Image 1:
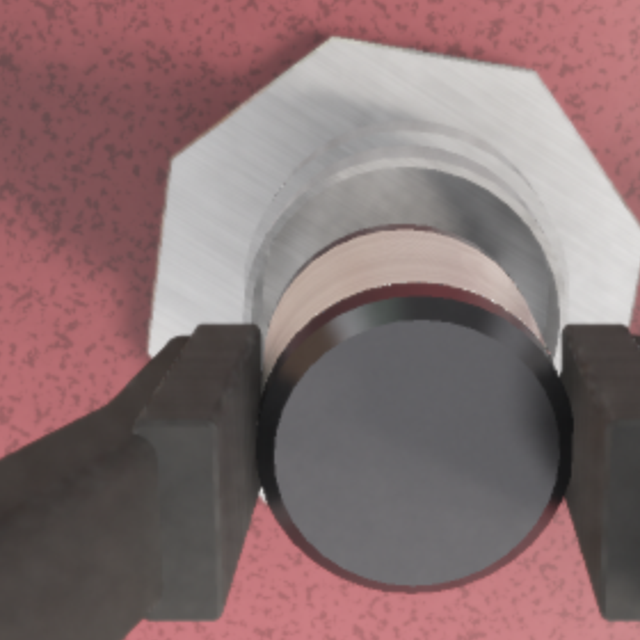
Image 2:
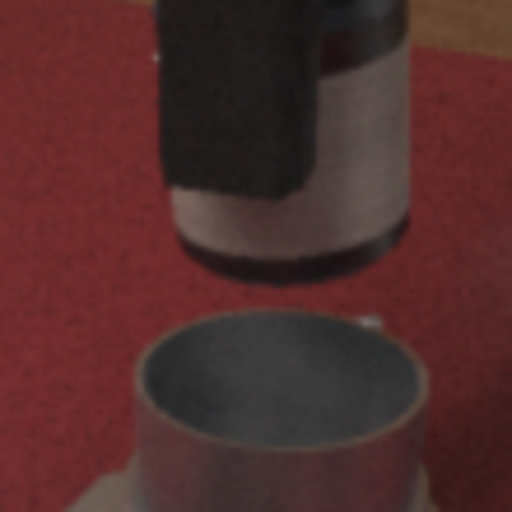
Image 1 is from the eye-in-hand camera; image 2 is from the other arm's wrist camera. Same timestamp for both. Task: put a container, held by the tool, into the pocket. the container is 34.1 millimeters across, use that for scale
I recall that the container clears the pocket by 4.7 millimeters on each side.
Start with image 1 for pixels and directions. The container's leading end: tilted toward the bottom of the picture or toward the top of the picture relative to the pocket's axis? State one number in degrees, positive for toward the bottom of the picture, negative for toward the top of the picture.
-5
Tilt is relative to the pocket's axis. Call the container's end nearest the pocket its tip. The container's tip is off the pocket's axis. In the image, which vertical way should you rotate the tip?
Down
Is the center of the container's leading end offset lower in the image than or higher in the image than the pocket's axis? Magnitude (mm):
1 mm higher
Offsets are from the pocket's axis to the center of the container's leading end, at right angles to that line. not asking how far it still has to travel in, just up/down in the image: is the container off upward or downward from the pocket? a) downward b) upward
b
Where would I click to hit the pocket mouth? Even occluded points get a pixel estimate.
[405, 321]
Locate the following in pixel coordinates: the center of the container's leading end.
[399, 351]
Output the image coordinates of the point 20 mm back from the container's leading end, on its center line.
[408, 404]
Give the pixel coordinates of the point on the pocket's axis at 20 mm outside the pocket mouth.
[405, 353]
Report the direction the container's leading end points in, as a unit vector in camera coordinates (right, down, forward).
[-0.06, -0.33, 0.94]
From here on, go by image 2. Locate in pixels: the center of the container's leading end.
[293, 238]
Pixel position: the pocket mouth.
[281, 375]
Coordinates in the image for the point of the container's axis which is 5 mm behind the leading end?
[291, 206]
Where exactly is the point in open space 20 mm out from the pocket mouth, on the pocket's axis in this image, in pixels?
[286, 252]
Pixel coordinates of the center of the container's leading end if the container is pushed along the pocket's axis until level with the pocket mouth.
[287, 374]
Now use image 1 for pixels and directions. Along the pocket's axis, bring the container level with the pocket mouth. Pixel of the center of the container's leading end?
[401, 315]
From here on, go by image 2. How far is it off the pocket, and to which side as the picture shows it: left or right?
1 mm to the right
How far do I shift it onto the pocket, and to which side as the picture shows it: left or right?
1 mm to the left
